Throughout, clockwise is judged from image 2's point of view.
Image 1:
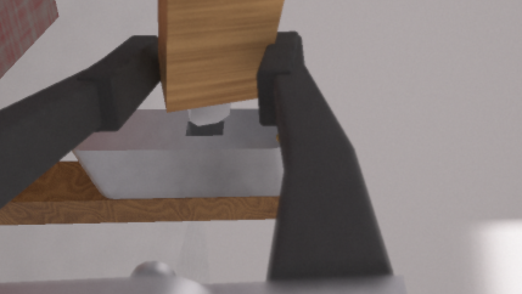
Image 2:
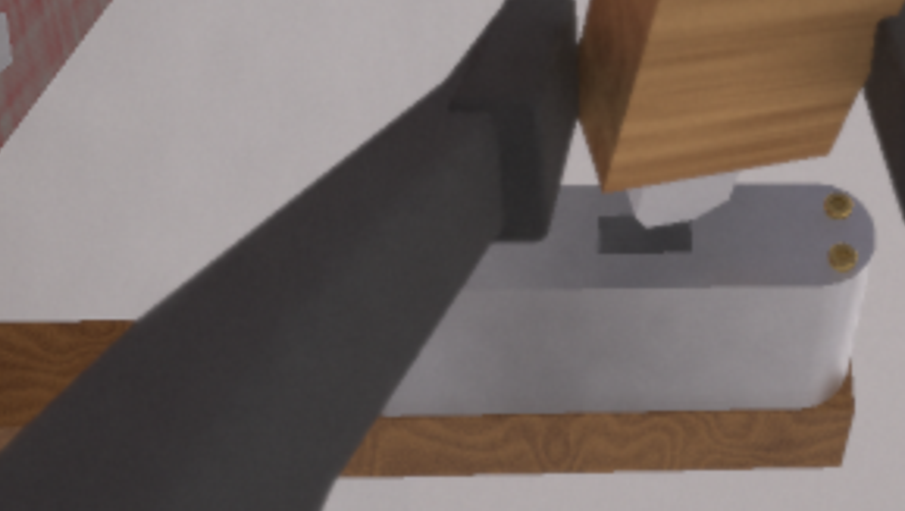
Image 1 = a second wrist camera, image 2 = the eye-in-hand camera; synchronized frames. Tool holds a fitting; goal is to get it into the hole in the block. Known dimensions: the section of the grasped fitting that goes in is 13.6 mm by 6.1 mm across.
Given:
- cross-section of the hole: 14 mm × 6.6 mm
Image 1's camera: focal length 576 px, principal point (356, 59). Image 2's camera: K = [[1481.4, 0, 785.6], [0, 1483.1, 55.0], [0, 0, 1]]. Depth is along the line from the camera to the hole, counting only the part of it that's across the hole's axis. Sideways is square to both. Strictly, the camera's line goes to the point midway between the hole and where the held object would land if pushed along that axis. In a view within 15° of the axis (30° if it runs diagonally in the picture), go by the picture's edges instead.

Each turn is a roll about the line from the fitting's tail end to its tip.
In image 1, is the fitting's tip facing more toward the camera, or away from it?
away

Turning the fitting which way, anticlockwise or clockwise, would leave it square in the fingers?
clockwise

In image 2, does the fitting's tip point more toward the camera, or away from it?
away
